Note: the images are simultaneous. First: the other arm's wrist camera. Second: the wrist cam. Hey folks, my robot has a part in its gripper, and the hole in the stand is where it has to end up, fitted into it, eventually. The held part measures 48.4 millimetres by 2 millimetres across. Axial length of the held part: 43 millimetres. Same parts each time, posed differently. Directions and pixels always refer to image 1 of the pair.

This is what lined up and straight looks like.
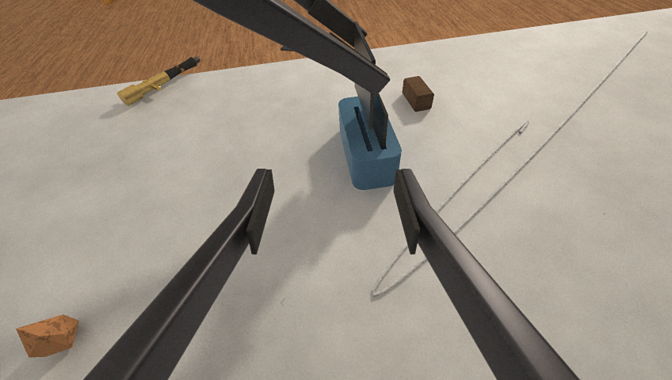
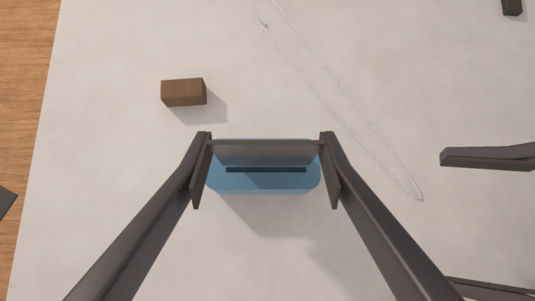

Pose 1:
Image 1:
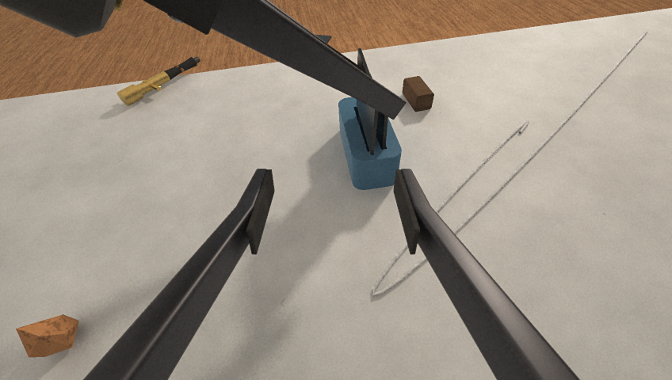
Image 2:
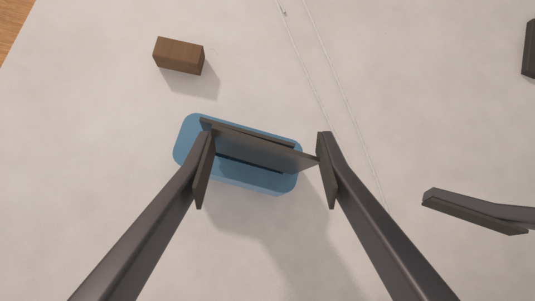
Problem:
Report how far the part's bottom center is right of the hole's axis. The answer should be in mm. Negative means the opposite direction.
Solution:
1.3
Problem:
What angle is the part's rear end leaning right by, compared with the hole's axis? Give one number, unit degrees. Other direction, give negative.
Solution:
2
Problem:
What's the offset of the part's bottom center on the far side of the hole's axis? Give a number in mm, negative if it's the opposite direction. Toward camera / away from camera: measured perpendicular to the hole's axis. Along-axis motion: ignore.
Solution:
-5.7
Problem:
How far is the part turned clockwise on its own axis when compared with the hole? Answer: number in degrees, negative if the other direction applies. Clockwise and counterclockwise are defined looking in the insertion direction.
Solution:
0
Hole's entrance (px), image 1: (362, 127)
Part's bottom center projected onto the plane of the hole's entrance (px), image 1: (364, 132)
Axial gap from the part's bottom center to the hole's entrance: 3.4 mm
